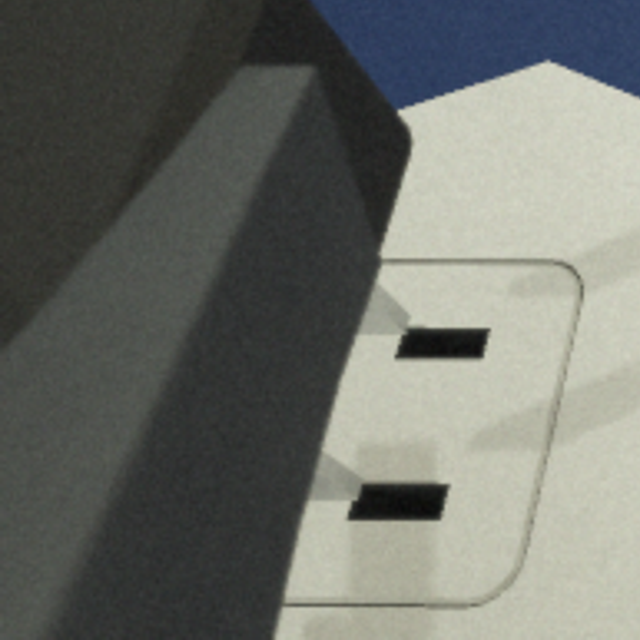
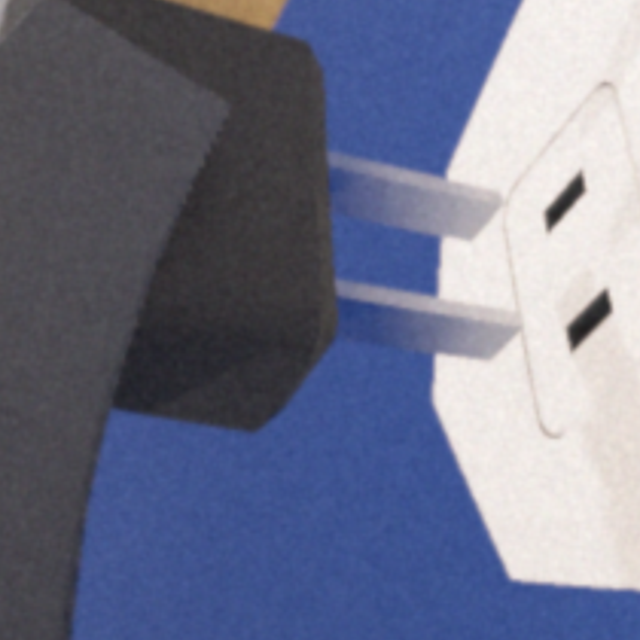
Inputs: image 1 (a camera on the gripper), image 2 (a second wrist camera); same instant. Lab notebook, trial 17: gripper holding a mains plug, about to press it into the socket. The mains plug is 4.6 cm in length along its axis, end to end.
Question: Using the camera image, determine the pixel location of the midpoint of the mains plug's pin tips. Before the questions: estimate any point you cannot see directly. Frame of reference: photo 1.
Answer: [347, 405]
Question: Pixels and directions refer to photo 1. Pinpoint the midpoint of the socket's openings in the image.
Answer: [421, 419]
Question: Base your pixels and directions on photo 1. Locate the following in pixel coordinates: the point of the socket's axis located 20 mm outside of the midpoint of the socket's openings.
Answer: [323, 336]
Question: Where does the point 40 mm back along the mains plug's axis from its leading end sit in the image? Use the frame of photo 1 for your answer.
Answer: [73, 190]
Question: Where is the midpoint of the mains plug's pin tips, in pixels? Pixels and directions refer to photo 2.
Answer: [499, 276]
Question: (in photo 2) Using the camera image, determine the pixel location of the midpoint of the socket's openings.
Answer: [576, 259]
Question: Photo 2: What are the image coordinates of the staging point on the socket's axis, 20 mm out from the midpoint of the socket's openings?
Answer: [368, 218]
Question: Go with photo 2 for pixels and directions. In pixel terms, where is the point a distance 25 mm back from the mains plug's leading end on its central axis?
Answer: [228, 221]
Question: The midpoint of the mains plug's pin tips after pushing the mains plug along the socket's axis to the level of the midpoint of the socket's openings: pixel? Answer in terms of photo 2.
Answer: [558, 286]
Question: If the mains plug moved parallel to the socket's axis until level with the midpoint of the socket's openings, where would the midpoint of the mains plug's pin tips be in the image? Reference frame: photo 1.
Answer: [376, 428]
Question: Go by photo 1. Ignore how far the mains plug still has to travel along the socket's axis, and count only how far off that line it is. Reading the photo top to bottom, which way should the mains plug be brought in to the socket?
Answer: Toward the top
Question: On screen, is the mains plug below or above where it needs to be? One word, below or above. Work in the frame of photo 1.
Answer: below
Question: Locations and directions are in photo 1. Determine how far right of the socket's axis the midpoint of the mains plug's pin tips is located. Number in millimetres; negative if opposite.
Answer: -4
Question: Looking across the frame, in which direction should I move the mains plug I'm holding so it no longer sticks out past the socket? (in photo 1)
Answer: To the right.
